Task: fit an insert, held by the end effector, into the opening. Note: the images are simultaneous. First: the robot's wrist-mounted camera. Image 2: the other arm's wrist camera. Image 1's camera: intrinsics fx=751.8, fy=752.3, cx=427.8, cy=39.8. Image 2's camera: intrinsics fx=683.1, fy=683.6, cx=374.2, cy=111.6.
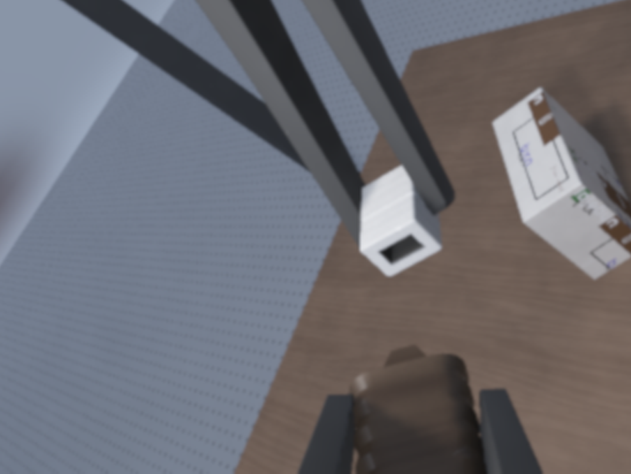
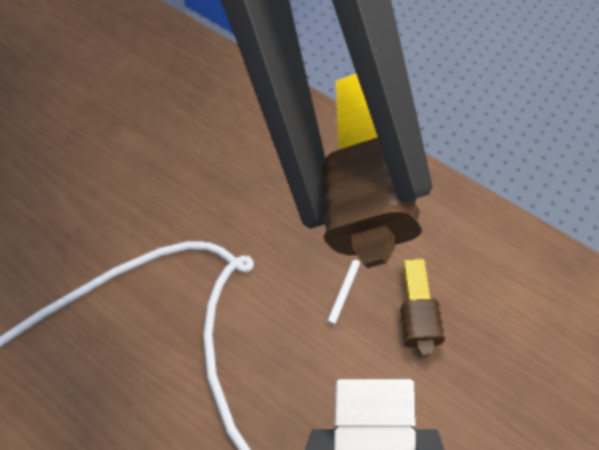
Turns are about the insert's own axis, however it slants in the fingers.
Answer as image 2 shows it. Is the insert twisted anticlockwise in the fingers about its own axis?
No
